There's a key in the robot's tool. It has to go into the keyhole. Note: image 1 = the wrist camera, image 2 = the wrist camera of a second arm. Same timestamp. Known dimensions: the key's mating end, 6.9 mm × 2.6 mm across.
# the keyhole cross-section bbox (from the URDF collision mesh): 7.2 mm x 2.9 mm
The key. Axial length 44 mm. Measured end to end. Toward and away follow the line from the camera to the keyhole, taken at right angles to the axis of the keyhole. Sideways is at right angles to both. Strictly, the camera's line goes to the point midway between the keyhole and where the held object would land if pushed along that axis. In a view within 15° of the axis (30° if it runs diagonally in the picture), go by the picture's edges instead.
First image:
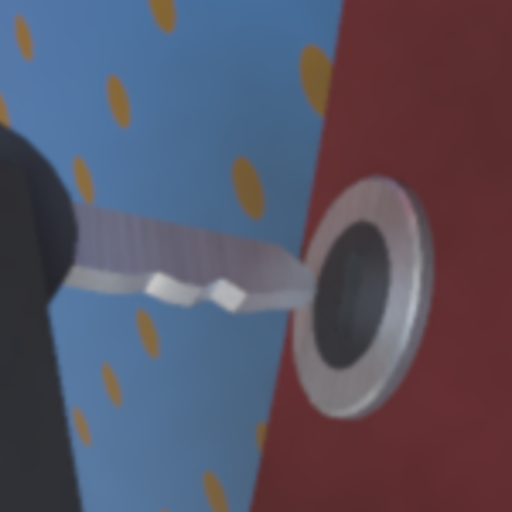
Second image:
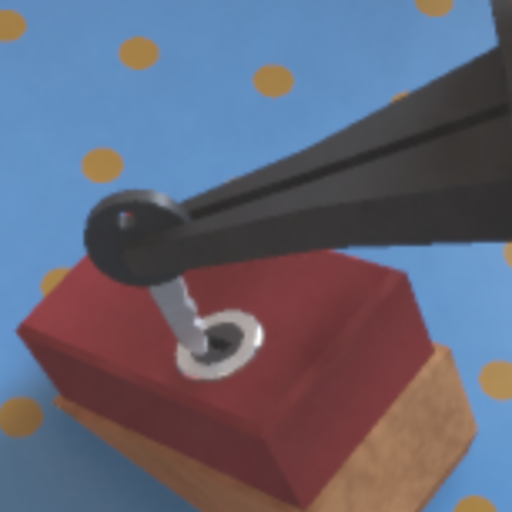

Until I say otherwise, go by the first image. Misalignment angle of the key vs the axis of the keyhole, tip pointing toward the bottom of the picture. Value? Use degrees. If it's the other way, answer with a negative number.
0
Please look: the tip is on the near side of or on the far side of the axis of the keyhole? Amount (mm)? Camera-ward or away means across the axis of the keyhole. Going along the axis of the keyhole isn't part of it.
far side, 3.9 mm
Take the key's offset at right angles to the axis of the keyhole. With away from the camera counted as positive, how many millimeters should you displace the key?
-3.9 mm
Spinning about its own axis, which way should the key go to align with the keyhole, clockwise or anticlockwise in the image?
It should go clockwise.
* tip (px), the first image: (307, 290)
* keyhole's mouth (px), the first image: (350, 295)
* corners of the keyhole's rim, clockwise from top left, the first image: (349, 253), (365, 253), (350, 338), (334, 335)
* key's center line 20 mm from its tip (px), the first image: (94, 248)
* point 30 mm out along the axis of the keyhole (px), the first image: (16, 228)
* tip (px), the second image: (203, 349)
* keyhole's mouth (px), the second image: (217, 343)
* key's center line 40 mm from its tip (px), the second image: (126, 214)
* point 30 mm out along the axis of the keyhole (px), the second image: (162, 245)
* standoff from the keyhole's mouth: 2.1 mm
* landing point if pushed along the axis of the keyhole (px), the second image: (206, 355)
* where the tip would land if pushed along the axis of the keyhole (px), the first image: (328, 294)
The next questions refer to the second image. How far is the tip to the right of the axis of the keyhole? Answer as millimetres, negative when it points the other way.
-3.4
